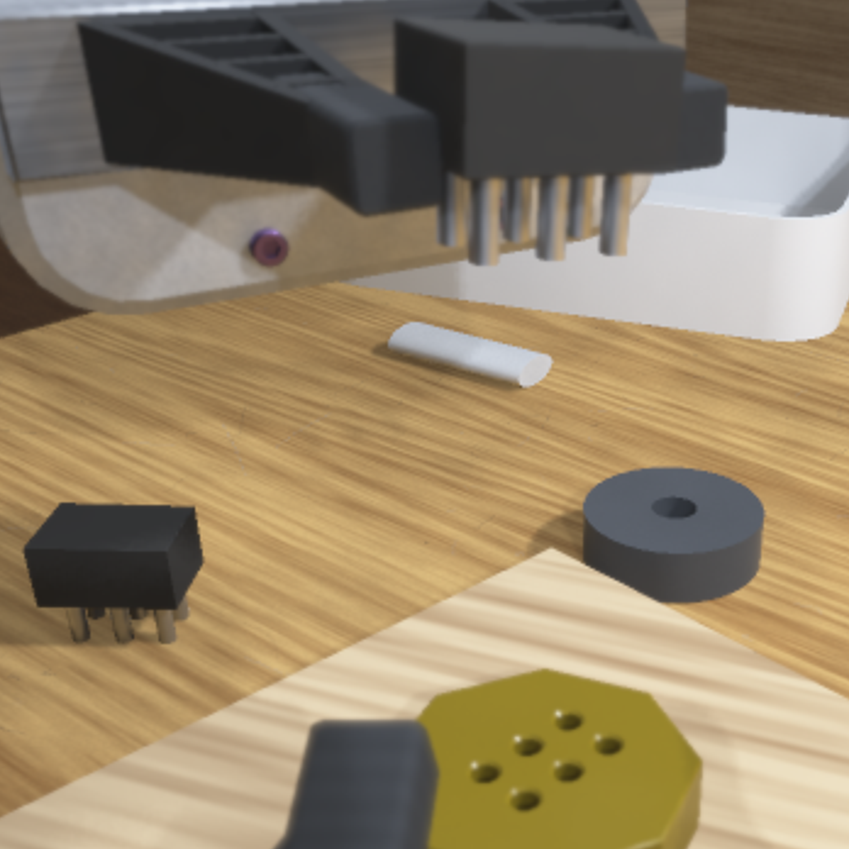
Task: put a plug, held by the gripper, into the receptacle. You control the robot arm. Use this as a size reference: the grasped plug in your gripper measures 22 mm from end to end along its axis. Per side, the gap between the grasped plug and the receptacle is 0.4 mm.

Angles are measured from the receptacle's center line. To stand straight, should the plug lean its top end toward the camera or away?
toward
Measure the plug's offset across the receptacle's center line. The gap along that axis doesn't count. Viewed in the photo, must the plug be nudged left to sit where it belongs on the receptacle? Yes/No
No
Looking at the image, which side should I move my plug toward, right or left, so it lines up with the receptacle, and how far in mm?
Right, 0.9 mm
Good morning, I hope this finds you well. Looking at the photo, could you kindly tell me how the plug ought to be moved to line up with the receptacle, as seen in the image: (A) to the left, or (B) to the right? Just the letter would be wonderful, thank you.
B
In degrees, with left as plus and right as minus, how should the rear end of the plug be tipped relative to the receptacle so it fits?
+3°
